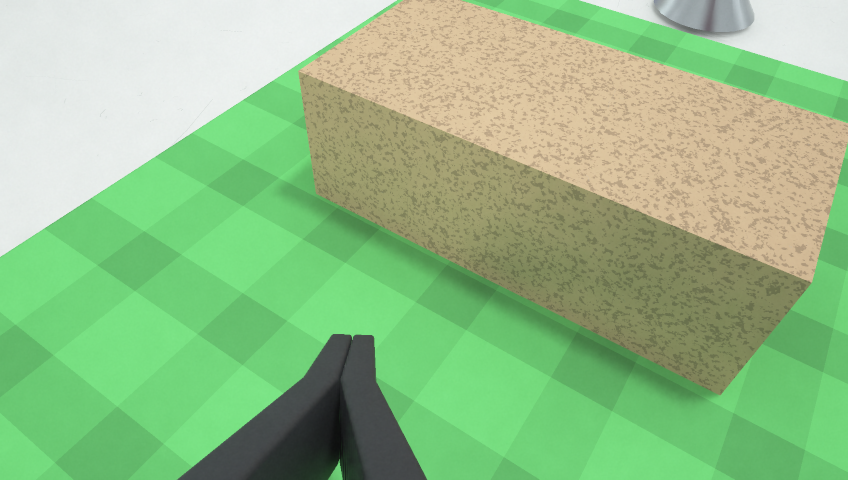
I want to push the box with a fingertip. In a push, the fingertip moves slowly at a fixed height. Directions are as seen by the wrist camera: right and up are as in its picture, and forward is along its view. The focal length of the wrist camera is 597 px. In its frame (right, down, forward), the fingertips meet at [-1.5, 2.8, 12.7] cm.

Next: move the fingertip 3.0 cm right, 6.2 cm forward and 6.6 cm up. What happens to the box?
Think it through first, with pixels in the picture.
The push goes from [352, 374] to [471, 120].
In the picture, it goes mostly up.
The center of mass is at [550, 163]. Projected to the push's height, it's at [559, 125].
The push's line passes left of the center of mass.
Pushing up, left of the center of mass, turns it clockwise.
Answer: It slides, and turns clockwise by about 20° (seen from above).

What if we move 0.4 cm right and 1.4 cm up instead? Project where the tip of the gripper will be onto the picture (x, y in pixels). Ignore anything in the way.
[369, 306]

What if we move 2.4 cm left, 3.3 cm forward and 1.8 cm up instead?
[276, 279]

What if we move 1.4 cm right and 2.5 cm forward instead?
[417, 352]

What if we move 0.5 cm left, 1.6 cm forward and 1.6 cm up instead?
[338, 294]
